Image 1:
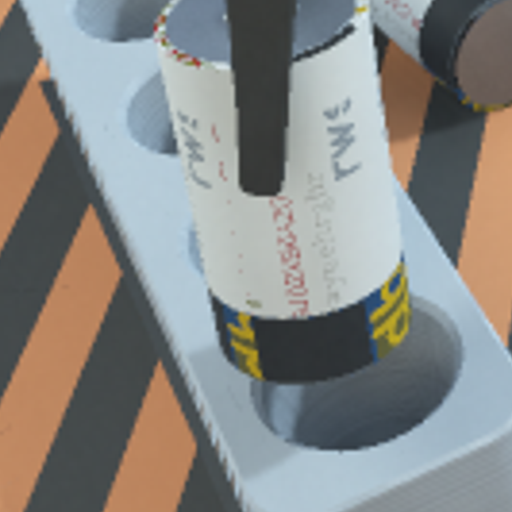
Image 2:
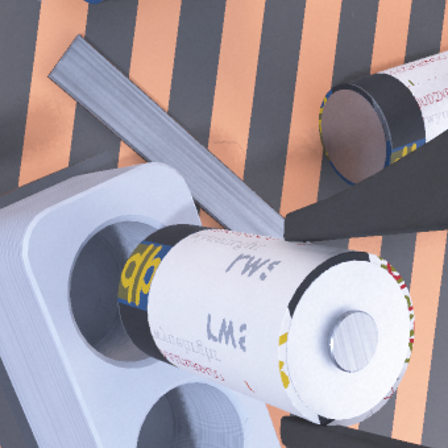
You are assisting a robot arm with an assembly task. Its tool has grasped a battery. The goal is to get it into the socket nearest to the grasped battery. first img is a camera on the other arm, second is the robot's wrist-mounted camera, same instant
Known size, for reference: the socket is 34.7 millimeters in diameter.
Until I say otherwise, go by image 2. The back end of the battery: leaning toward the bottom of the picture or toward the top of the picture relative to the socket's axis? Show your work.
Tip at [178, 292]
50 mm back along its center line: [312, 330]
If it were straight, that would be at [328, 295]
The difference has a component of 34.8 px toward the bottom of the picture
At about 5.15 px/mm, that's 34.8 / 5.15 = 6.8 mm
Its back end leans asin(6.8 / 50) = 8° that way, so its tip points toward the top of the picture
So: Down
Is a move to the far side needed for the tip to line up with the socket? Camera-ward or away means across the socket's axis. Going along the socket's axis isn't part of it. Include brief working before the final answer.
Image 2: tip at [178, 292], socket at [135, 291]
Image 1: tip at [315, 323], socket at [356, 367]
Let g be the gap along the axis, d the offset away from image 2's camera, and s the offset downward in image 2
s ≈ 0.2 mm
In image 2 it looks 10.3 mm out along the axis: 0.55 g + 0.84 d = 10.3
In image 1 it looks -4.4 mm across the axis (right is positive): -0.95 d + 0.3 s = -4.4
Solving: g = 11.6 mm, d = 4.7 mm
So: No
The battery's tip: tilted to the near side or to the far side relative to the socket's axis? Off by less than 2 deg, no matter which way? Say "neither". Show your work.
If it were straight, the battery would be seen about 36° from end-on
It's seen about 33° from end-on
Its back end leans 36 - 33 = 3° to the near side, so its tip points to the far side
So: Far side
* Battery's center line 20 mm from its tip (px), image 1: [299, 228]
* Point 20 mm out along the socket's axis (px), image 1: [331, 287]
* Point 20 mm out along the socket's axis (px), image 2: [183, 292]
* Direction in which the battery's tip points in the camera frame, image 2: [-0.53, -0.13, 0.84]
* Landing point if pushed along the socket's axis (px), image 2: [150, 292]
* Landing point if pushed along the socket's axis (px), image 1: [330, 369]
